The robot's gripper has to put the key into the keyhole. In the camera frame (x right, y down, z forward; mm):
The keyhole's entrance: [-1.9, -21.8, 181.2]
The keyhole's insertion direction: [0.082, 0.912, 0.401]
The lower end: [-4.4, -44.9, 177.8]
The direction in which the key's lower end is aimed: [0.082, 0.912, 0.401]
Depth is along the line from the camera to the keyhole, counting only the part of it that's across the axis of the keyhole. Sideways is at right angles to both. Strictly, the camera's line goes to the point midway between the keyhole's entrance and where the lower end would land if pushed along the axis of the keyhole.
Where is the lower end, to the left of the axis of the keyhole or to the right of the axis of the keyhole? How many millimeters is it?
1 mm left
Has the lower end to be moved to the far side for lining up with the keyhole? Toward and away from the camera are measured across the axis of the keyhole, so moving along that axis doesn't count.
No
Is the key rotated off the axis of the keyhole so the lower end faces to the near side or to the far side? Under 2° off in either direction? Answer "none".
none
